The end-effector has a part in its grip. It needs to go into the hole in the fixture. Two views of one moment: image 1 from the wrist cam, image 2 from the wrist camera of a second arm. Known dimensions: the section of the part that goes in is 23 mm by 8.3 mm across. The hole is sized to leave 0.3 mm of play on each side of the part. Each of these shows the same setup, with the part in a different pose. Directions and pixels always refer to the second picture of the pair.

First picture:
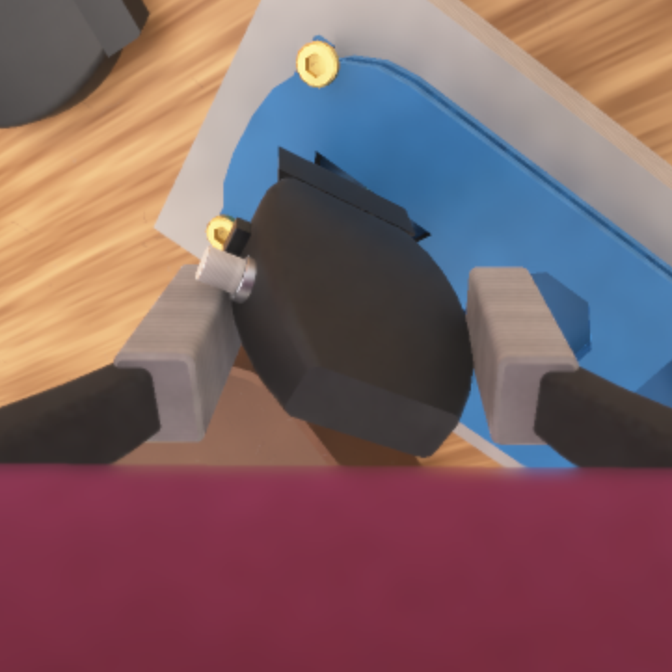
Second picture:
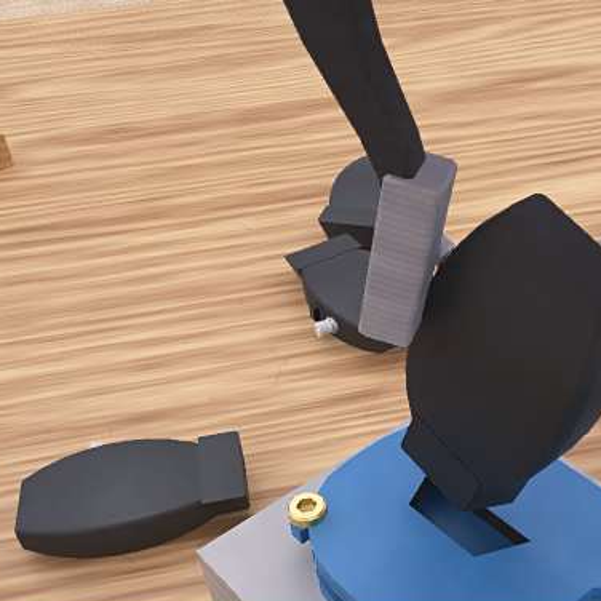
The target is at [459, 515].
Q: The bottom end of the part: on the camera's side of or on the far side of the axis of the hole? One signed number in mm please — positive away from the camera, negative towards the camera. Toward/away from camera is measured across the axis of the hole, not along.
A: 5.0
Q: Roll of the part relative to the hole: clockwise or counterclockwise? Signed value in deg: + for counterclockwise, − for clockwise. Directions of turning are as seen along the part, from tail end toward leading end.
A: 2.6
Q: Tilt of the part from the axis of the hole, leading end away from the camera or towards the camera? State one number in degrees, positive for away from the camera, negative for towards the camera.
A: 12.4
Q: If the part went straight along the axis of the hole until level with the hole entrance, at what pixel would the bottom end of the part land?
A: [447, 494]

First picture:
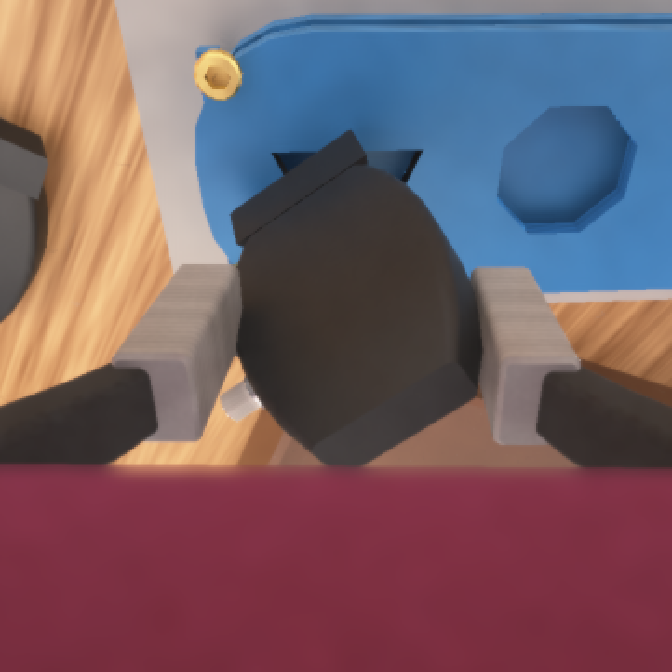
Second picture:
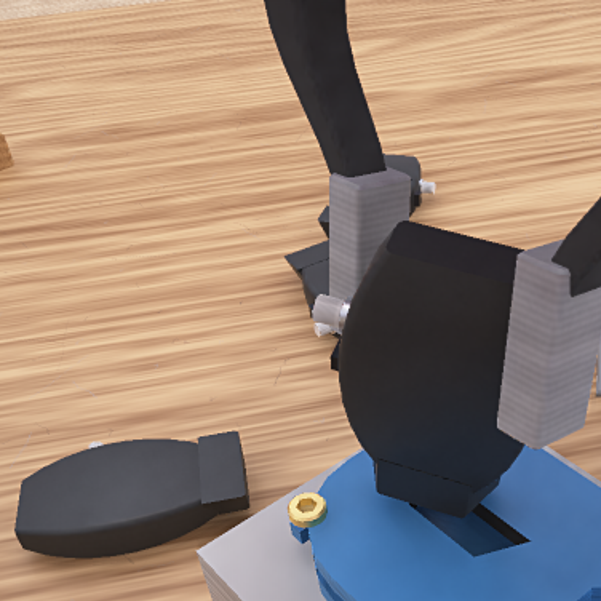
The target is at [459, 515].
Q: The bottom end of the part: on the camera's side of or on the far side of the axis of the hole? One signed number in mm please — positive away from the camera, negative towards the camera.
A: 4.8
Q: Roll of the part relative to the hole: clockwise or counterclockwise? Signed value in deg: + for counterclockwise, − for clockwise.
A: 31.1
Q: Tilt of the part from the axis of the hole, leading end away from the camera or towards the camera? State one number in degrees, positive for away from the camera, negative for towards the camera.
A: 9.5
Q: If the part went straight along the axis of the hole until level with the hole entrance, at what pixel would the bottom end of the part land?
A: [427, 496]

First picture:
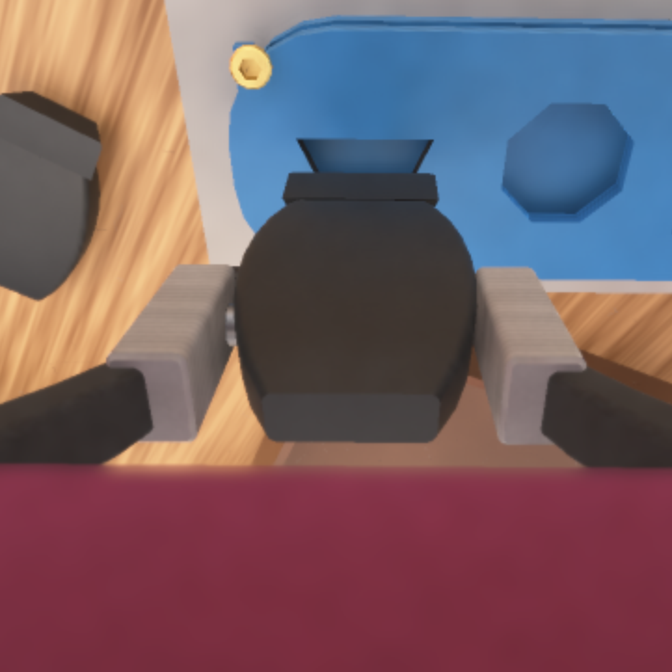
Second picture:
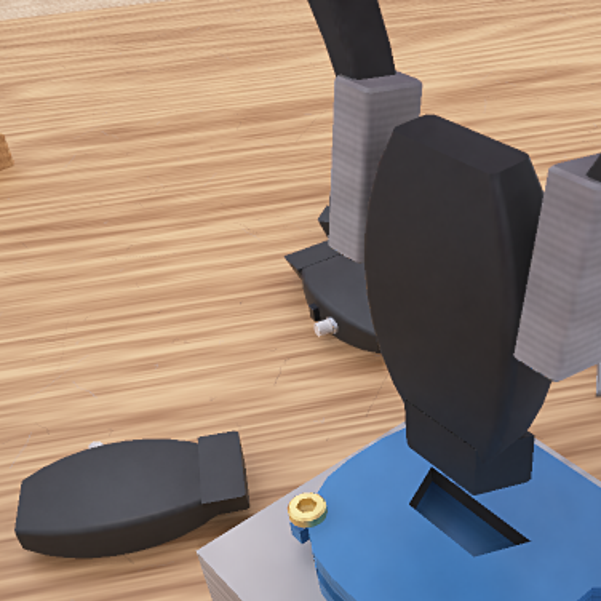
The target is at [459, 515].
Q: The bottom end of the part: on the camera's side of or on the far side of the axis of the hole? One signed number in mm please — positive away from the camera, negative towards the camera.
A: 0.2
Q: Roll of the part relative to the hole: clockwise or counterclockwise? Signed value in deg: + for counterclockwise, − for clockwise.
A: 0.0
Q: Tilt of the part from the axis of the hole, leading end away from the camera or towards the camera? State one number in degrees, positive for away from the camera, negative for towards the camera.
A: -0.2
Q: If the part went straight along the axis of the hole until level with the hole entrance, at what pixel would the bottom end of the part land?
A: [459, 515]

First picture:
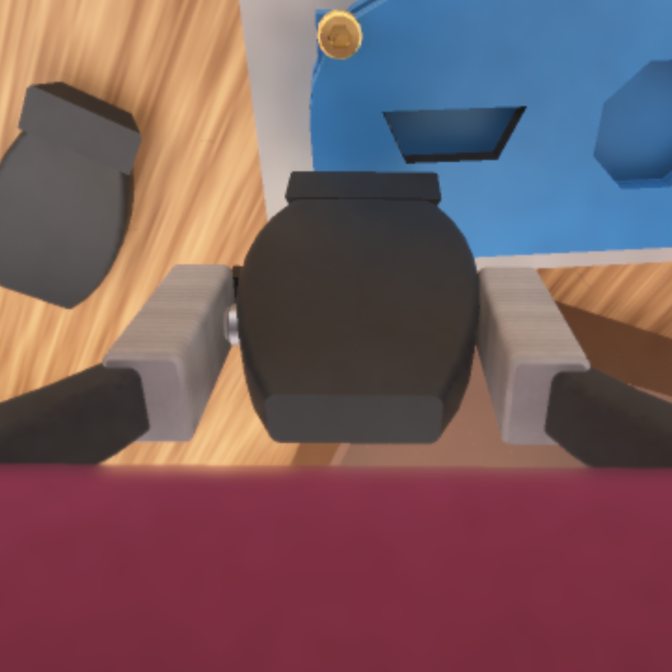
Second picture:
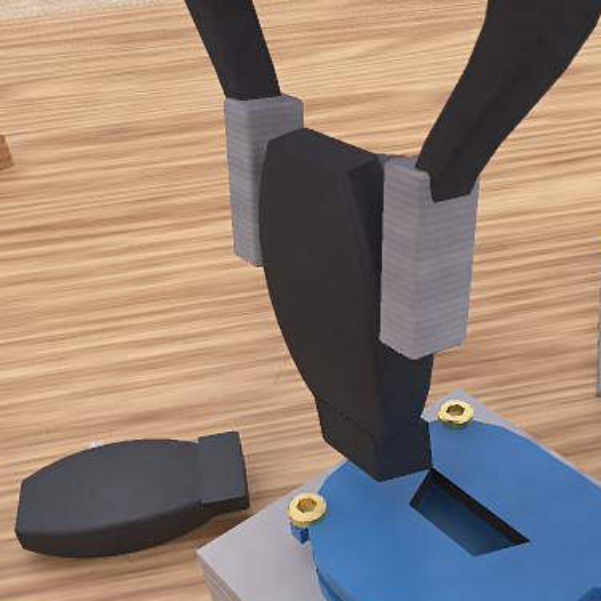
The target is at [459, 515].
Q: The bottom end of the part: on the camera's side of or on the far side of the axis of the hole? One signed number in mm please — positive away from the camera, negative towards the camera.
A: 8.3
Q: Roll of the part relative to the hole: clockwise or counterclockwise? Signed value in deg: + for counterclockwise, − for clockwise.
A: -1.2
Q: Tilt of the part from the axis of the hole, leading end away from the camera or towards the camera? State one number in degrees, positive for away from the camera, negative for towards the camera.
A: -3.8
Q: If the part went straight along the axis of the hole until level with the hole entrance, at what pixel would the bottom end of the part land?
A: [373, 485]
